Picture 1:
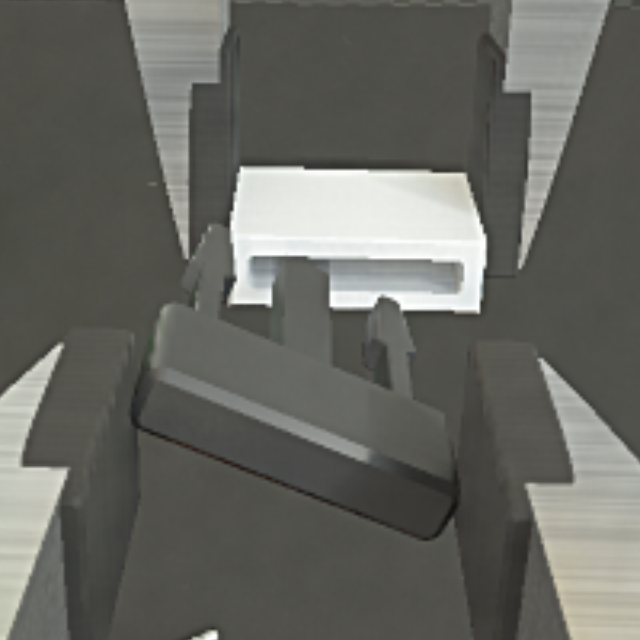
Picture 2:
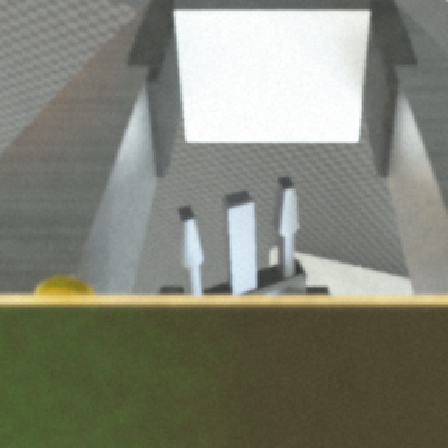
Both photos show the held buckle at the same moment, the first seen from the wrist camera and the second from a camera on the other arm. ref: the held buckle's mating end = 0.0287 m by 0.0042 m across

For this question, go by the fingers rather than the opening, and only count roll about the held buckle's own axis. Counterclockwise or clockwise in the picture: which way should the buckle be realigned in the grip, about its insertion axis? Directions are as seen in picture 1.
counterclockwise

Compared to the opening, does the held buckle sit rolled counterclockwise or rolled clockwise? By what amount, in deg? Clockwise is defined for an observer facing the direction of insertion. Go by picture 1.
Clockwise, 23 deg

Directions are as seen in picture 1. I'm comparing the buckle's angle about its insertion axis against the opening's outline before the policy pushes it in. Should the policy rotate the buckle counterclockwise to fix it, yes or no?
Yes.

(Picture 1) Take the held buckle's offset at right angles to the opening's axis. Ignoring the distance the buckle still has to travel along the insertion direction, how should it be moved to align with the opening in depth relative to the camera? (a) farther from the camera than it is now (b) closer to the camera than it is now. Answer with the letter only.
a

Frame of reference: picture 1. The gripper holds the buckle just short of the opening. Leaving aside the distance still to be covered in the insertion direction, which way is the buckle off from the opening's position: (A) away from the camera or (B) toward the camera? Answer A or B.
B
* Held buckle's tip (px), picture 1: [300, 276]
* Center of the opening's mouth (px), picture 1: [355, 274]
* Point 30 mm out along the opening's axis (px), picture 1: [362, 371]
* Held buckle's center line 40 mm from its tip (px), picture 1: [298, 430]
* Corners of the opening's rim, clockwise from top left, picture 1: [248, 255], [465, 260], [461, 294], [248, 288]
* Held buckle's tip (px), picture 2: [237, 197]
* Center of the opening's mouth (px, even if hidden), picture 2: [272, 126]
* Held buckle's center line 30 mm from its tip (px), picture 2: [241, 287]
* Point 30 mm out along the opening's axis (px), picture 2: [272, 225]
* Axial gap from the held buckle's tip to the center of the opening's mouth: 15.2 mm
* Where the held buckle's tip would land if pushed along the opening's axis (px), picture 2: [235, 143]
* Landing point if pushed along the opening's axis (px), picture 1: [302, 234]
